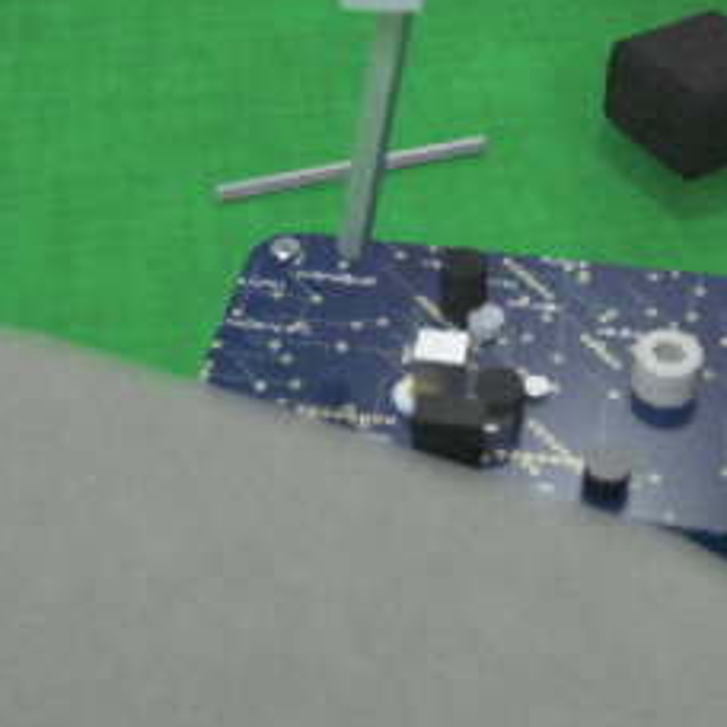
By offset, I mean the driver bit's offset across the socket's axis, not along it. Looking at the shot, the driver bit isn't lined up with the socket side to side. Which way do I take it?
Right

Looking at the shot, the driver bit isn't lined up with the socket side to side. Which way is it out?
Left

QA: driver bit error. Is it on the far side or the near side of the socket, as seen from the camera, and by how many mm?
Far side, 6.2 mm

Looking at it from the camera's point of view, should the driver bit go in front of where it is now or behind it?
front

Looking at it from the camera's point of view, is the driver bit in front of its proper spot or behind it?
behind

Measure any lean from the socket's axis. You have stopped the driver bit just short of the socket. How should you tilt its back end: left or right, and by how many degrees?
Left, 10°

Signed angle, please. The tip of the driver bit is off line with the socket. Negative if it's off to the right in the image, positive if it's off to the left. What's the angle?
10°

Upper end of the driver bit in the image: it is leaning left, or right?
right
